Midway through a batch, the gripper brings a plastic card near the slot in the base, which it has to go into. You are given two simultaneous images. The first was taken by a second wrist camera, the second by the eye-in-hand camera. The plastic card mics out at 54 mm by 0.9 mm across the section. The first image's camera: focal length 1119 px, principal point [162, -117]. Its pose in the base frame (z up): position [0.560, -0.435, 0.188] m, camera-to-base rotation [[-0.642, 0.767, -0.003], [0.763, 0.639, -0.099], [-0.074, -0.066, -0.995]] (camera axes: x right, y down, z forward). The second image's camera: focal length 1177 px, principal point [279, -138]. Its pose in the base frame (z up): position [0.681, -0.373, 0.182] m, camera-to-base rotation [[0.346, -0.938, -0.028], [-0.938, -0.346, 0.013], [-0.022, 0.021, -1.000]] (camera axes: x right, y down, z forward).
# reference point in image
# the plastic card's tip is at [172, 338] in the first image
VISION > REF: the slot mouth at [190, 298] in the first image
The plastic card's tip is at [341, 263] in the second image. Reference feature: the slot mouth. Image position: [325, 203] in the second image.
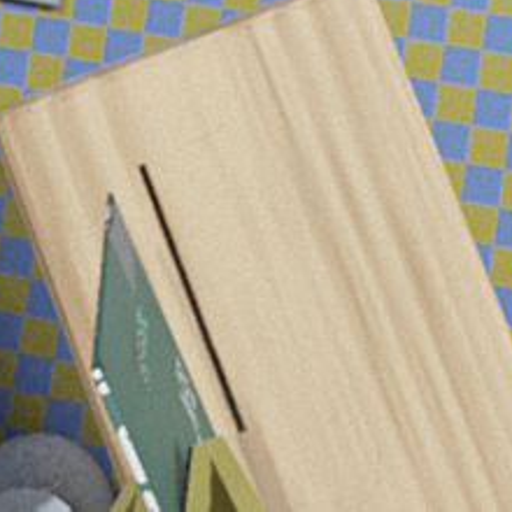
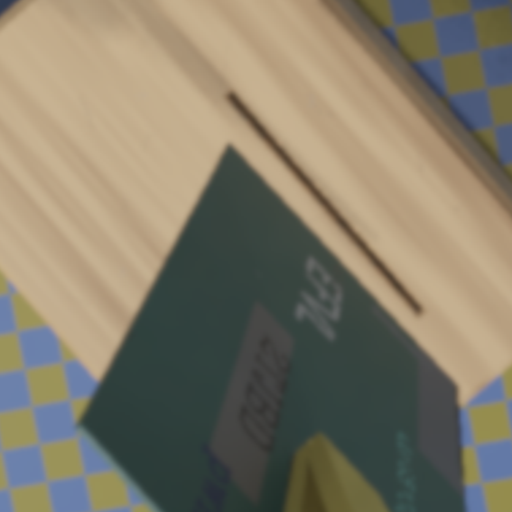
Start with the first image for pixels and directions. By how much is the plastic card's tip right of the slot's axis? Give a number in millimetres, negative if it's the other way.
-2.0
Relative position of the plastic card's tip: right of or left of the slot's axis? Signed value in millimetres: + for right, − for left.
-2.0
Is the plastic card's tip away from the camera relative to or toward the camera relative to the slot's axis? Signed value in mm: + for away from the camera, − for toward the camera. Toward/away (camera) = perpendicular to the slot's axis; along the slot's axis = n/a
-1.3
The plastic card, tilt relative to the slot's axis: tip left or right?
left
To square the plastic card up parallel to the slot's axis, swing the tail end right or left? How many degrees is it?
6° left
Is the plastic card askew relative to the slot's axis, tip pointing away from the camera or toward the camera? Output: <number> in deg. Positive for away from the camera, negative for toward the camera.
2
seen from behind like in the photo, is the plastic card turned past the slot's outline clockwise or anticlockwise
anticlockwise
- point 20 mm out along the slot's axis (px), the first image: [184, 332]
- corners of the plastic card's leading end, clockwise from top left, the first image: [110, 200], [115, 198], [235, 478], [230, 480]
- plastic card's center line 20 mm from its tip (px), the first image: [177, 381]
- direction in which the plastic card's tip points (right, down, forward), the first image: [-0.03, 0.07, 1.00]
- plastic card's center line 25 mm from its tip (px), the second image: [330, 334]
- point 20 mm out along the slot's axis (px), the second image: [327, 239]
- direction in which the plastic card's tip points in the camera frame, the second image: [0.12, -0.06, 0.99]
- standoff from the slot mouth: 28.5 mm
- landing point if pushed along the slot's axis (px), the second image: [336, 208]
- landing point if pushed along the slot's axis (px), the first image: [181, 289]
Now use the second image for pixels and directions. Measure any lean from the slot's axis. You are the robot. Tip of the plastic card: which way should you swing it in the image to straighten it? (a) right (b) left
b
